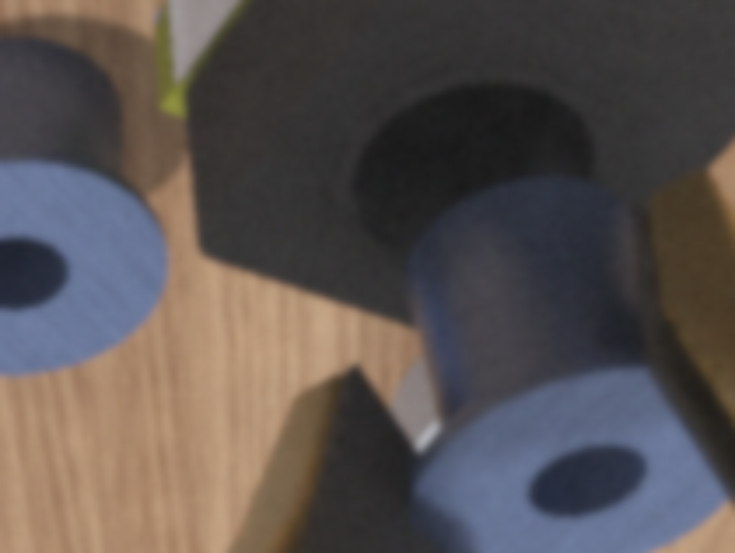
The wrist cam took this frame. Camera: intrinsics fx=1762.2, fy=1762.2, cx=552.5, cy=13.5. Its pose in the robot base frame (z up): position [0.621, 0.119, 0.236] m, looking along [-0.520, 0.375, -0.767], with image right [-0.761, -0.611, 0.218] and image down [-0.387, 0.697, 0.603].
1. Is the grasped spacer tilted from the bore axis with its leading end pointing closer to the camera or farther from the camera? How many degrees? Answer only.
Closer, 4 deg

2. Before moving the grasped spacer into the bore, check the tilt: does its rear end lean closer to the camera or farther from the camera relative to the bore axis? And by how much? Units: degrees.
Farther, 4 deg

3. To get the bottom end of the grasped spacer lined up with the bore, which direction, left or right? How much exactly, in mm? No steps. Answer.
Left, 2 mm

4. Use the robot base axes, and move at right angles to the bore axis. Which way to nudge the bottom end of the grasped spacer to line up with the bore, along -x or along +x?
+x

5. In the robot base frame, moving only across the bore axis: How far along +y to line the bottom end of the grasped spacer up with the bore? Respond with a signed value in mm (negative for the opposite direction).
-3

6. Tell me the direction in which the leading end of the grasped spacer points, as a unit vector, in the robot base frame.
[0.06, -0.05, -1.00]

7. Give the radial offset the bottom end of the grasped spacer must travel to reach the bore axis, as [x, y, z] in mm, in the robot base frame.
[7.3, -3.2, 0.0]

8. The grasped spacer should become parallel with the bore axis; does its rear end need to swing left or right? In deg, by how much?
0 deg

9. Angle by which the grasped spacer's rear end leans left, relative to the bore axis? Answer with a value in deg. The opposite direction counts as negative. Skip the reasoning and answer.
0

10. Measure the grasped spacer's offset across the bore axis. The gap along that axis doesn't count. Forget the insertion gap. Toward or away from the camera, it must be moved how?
Toward the camera

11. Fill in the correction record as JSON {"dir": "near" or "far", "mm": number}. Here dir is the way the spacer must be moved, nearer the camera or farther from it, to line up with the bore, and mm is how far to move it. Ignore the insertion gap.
{"dir": "near", "mm": 8}
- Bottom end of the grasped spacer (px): [523, 259]
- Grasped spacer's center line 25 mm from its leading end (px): [584, 470]
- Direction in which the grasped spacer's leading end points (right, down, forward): [-0.23, -0.66, 0.72]
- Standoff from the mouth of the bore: 5 mm
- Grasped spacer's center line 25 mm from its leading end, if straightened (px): [580, 458]
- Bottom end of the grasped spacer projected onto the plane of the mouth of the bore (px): [512, 222]
